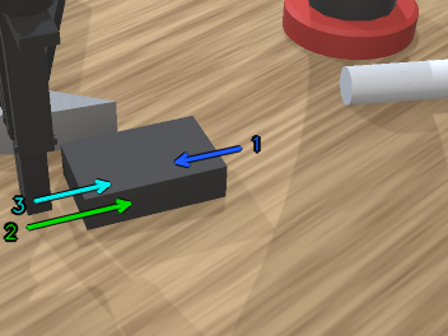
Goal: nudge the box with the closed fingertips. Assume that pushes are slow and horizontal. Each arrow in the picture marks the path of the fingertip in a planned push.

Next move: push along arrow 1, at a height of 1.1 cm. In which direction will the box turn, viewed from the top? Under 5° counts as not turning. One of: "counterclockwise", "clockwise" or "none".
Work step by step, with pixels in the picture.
The push goes from [239, 148] to [177, 162].
In the picture, it goes mostly left.
The center of mass is at [142, 170].
The push's line passes through the center of mass.
Pushing left, through the center of mass, slides it with almost no turn.
Answer: none
